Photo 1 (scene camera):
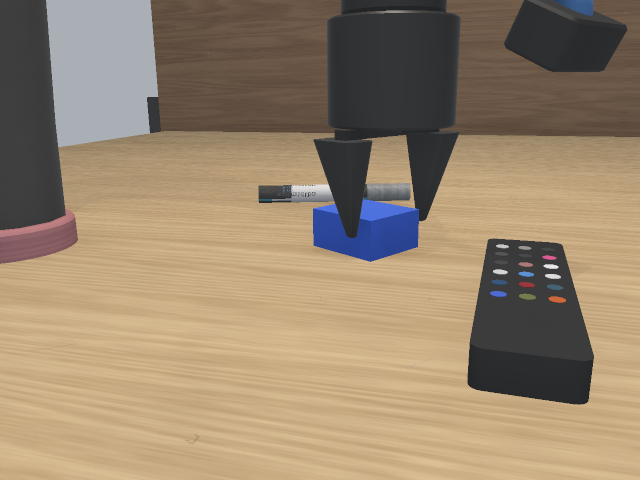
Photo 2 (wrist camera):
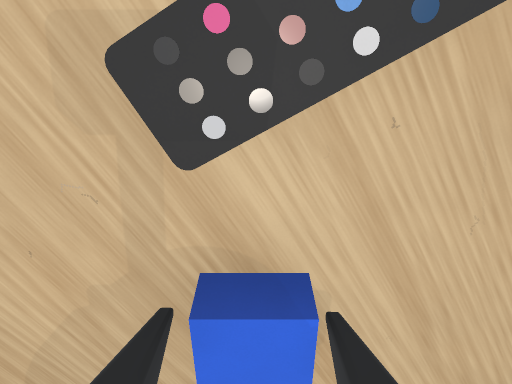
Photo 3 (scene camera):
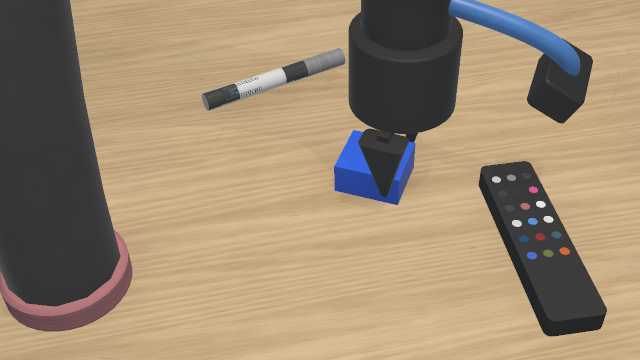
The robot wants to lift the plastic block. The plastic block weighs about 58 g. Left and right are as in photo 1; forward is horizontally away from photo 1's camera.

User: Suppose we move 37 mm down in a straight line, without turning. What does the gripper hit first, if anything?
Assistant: The table
